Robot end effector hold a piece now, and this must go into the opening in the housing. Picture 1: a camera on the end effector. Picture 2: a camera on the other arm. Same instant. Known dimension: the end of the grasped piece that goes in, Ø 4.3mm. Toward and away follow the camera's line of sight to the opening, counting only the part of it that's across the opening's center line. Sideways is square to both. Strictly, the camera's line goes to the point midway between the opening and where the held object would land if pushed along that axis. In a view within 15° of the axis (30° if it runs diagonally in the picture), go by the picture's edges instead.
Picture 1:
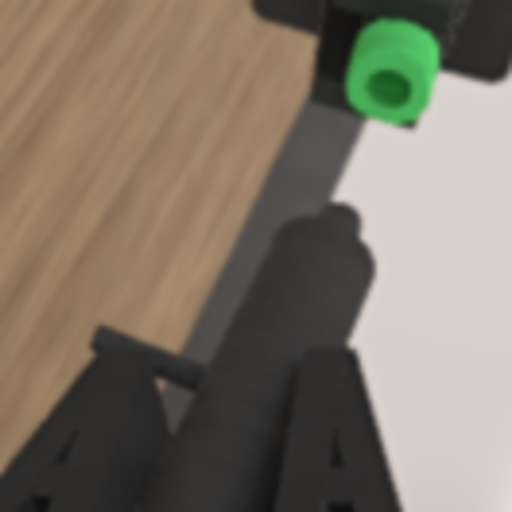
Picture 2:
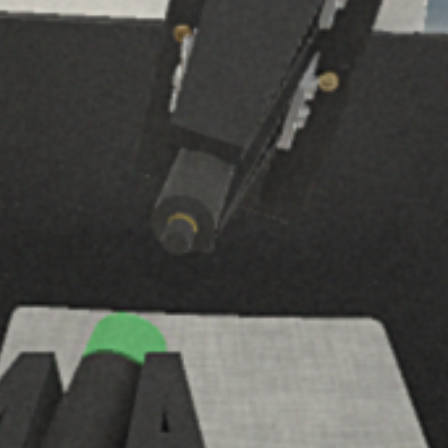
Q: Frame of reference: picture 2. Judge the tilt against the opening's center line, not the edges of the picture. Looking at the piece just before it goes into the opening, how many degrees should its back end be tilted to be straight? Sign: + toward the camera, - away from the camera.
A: +8°
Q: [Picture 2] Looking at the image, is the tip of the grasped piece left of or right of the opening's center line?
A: right
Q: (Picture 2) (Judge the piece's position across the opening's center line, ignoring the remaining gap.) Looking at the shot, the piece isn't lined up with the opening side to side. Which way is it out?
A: Right
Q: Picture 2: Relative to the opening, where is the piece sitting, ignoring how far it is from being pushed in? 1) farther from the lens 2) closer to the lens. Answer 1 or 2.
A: 1
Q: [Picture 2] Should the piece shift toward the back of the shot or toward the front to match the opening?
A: Toward the front
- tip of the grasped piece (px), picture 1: (342, 216)
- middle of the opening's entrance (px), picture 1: (388, 89)
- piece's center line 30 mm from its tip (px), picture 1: (232, 460)
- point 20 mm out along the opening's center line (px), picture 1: (361, 204)
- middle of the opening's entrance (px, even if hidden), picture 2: (131, 339)
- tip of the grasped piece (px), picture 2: (175, 243)
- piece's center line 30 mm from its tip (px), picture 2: (207, 159)
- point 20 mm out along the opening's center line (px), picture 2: (169, 246)
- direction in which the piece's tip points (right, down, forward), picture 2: [-0.05, 0.26, -0.96]
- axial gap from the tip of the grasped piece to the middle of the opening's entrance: 23 mm
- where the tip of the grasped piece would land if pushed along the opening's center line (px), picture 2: (133, 348)
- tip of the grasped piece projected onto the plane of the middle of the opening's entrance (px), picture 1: (376, 84)
